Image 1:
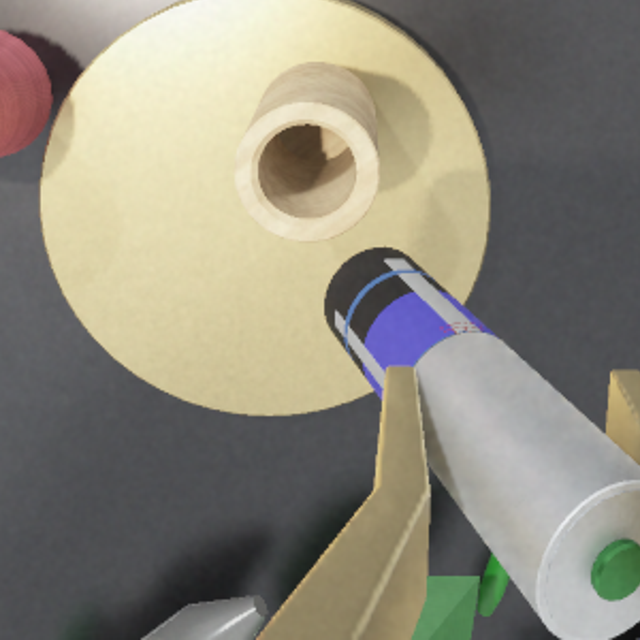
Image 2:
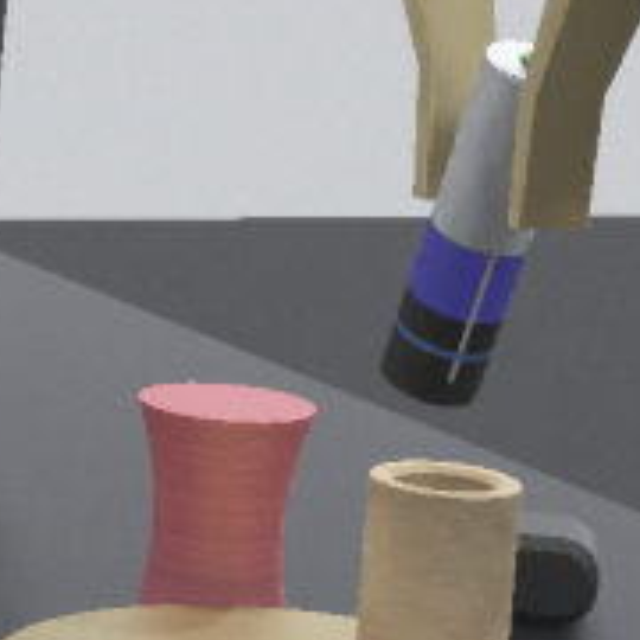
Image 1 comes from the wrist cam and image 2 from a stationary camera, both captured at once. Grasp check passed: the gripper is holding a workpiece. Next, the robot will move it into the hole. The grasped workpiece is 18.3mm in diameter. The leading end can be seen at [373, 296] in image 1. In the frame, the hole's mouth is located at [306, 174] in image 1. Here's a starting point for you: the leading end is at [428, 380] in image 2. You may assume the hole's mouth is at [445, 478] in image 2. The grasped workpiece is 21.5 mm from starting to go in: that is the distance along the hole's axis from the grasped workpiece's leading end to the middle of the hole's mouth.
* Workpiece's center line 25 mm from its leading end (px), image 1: [439, 369]
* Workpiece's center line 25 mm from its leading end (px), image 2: [468, 262]
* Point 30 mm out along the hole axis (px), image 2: [459, 318]
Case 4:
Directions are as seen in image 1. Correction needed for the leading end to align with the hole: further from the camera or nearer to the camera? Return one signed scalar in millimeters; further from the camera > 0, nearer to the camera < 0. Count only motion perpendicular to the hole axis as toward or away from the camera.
-14.0
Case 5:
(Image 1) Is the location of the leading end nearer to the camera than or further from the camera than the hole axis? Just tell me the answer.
Further
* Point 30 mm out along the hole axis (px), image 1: [295, 235]
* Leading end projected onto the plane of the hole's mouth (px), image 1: [371, 246]
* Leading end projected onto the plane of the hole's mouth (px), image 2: [418, 498]
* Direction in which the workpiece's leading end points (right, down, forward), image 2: [-0.26, 0.89, 0.37]
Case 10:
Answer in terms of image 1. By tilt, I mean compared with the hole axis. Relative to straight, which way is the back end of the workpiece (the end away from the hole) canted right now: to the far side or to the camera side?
Camera side
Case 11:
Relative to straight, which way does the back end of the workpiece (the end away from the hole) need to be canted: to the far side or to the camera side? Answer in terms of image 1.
Far side
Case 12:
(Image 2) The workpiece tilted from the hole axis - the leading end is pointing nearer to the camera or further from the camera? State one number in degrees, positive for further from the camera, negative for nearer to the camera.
17
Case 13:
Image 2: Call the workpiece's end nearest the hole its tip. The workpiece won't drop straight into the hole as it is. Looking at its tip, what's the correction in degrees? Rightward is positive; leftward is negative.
+13°
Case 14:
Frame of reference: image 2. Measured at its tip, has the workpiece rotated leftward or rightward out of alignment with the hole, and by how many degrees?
Leftward, 13°
